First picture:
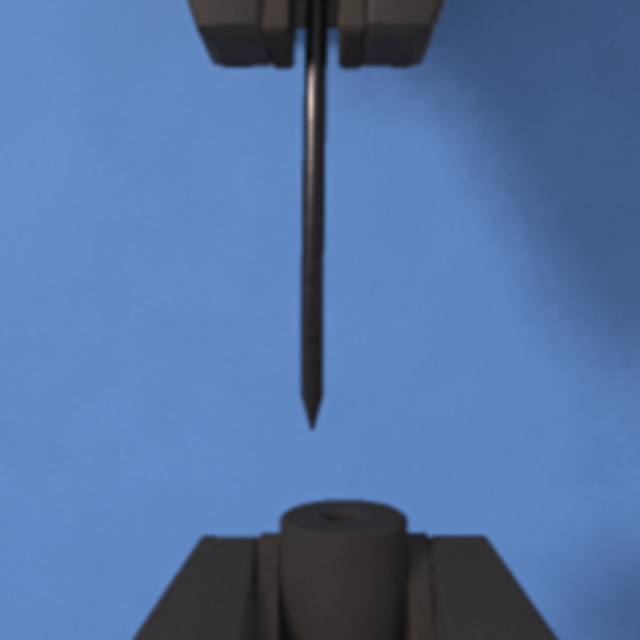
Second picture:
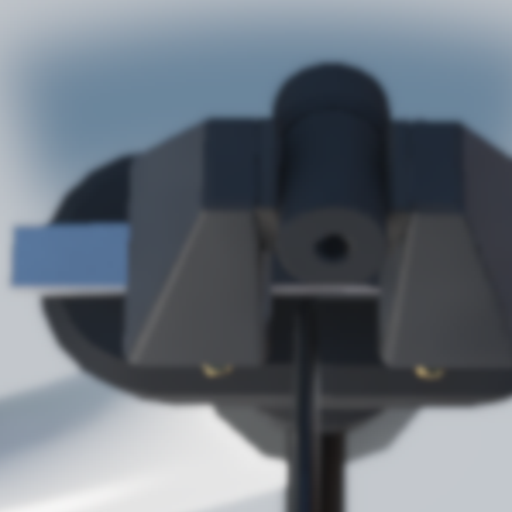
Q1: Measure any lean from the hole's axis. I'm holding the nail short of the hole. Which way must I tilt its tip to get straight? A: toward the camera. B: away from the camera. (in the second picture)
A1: A
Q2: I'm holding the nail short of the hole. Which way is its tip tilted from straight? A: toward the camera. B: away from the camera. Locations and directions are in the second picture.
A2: B
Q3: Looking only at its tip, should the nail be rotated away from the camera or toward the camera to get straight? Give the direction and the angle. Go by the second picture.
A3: Toward the camera, 4°
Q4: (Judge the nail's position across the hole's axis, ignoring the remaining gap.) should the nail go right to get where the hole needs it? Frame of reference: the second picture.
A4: yes
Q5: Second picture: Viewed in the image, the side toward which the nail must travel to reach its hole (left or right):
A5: Right
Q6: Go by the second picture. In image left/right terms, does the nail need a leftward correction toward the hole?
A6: No
